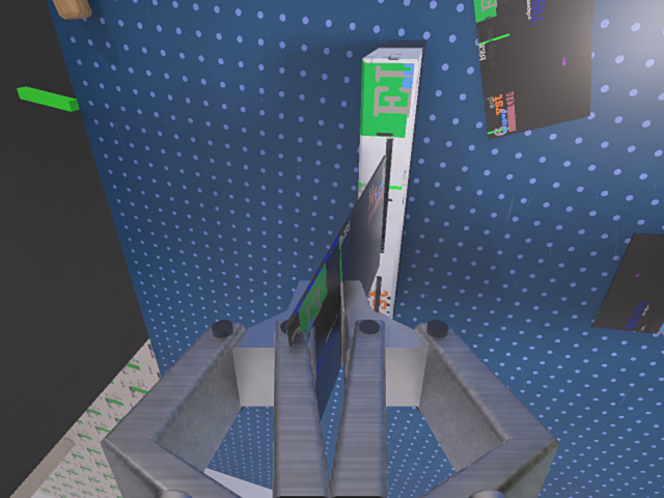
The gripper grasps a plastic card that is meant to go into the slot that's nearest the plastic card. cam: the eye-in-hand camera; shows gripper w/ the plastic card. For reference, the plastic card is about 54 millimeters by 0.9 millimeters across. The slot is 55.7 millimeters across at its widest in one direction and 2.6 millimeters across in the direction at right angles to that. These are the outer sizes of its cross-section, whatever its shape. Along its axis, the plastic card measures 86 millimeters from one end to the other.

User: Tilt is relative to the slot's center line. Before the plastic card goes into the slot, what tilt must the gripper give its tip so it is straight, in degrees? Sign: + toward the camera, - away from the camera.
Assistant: -5°
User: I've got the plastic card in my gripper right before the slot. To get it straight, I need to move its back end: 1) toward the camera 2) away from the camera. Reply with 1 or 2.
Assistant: 1
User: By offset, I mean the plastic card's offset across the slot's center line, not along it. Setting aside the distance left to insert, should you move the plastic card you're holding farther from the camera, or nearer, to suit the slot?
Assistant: Nearer
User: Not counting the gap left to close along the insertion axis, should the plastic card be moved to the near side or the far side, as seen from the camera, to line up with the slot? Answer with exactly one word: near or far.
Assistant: near
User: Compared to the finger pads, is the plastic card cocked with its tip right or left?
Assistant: Right
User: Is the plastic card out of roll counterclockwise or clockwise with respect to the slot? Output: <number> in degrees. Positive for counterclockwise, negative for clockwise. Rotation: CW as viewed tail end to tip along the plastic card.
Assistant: 0
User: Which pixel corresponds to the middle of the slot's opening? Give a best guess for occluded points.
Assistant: [384, 202]
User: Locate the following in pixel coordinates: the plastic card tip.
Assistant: [381, 216]
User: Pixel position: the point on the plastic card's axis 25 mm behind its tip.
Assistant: [366, 250]
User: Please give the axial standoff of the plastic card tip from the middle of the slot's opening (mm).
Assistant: 10 mm
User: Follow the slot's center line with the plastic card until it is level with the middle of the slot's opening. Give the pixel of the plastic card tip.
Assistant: [384, 205]
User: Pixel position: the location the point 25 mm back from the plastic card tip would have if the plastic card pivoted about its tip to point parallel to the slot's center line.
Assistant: [373, 248]
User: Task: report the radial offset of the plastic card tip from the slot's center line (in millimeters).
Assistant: 1 mm
